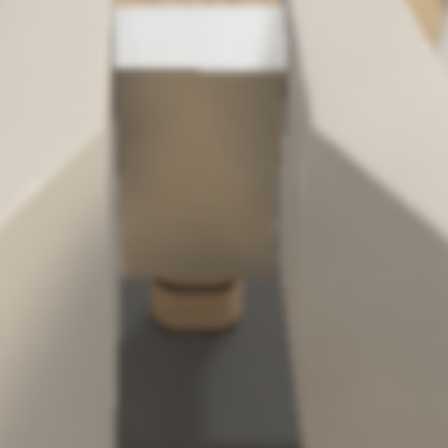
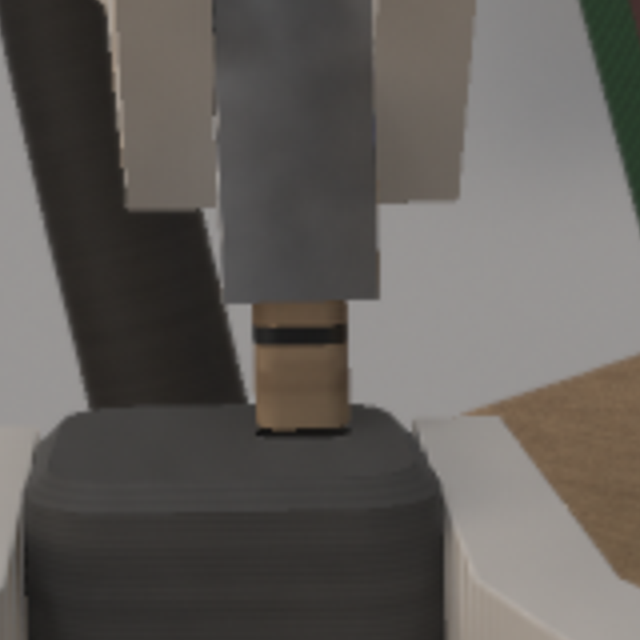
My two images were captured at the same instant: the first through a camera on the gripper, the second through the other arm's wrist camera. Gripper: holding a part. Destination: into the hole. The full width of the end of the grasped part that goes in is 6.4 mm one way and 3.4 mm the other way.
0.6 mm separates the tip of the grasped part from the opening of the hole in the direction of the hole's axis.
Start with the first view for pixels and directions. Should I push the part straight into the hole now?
Yes. It's lined up and straight, so slide it straight in.
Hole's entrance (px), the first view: (195, 311)
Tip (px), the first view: (195, 308)
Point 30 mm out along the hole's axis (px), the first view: (197, 85)
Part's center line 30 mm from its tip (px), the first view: (198, 79)
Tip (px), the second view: (303, 423)
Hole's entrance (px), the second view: (303, 431)
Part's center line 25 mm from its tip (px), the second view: (291, 57)
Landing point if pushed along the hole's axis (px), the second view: (303, 431)
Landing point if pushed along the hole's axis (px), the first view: (195, 312)
